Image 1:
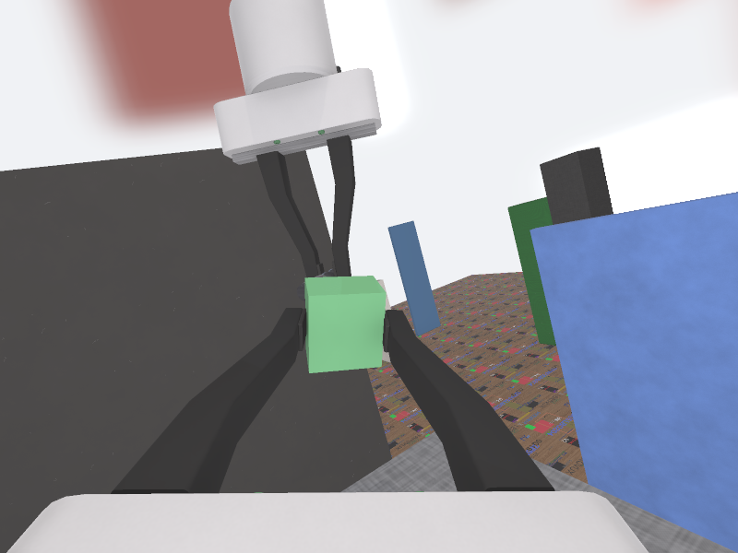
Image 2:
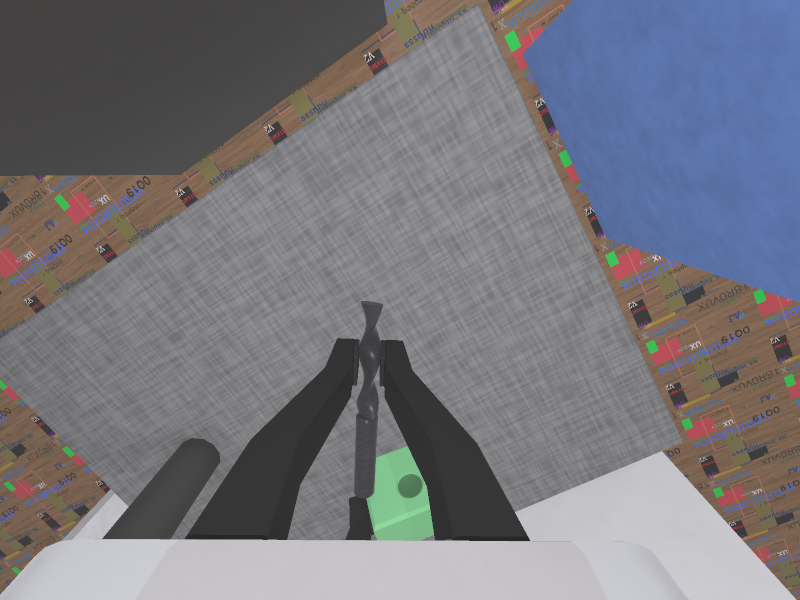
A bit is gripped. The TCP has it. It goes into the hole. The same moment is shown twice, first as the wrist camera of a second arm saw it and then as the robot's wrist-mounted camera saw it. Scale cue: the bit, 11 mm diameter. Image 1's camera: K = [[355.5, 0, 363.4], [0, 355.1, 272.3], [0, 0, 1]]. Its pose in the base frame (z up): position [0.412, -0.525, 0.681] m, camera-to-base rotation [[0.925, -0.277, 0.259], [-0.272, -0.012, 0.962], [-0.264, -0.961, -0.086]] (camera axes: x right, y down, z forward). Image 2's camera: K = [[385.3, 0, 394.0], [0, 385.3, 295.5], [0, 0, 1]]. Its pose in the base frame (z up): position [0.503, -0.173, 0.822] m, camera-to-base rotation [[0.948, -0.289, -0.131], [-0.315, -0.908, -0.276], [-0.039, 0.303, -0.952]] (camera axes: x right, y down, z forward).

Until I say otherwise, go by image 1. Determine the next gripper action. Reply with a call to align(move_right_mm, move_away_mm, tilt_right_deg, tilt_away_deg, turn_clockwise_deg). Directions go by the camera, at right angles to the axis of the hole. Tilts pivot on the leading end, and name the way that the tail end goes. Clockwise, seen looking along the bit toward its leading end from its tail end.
align(22.4, 9.2, -13, -17, 0)
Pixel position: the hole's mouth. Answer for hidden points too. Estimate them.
[349, 301]
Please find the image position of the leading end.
[305, 292]
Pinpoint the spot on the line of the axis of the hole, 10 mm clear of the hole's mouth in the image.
[346, 295]
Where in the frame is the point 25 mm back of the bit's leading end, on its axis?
[315, 286]
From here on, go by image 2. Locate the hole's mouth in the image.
[409, 484]
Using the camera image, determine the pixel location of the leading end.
[363, 491]
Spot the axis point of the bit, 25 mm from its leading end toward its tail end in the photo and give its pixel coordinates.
[365, 452]
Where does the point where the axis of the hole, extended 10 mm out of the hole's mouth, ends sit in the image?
[406, 474]
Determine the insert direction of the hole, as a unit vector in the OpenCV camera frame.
[0.19, 0.82, 0.54]
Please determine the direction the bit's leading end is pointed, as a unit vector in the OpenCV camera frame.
[-0.06, 0.95, 0.29]
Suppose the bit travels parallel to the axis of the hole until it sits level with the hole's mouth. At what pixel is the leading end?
[369, 504]
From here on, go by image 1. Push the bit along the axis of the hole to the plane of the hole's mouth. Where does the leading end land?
[306, 300]
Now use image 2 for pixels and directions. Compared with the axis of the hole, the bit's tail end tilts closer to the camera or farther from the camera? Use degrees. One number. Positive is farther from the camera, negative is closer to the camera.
10.9
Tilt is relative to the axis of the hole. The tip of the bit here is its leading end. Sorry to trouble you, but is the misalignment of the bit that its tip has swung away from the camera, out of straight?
No
